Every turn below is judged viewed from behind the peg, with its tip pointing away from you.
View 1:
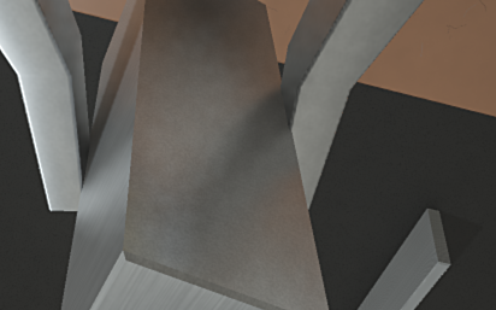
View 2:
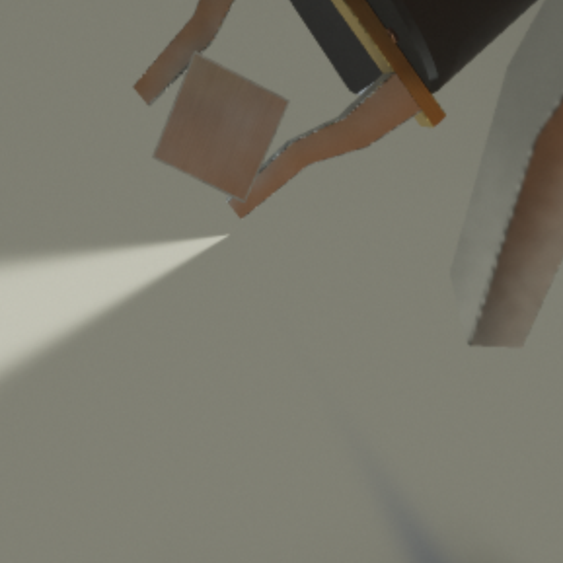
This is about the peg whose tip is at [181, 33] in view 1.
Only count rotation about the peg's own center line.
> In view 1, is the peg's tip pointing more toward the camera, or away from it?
away
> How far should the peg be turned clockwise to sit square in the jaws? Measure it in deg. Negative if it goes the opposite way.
-24
